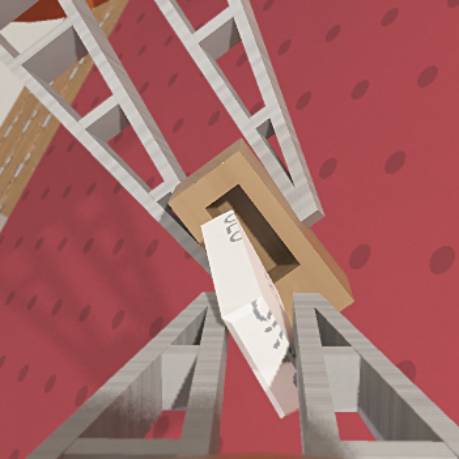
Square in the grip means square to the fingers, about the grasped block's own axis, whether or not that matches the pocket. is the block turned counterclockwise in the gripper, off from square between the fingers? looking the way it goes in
yes

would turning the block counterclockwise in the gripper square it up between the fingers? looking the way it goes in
no

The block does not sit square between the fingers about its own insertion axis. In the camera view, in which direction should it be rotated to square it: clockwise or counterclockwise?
Clockwise

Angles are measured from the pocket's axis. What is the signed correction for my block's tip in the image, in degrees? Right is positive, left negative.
9°

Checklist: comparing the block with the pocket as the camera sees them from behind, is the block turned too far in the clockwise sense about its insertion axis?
Yes

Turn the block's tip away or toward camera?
away

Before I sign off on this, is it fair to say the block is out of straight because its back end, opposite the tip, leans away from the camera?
Yes

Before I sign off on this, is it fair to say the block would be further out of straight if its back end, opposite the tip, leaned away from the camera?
Yes

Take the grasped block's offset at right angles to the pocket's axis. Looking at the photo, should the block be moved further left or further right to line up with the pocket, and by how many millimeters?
Further right, 2 mm
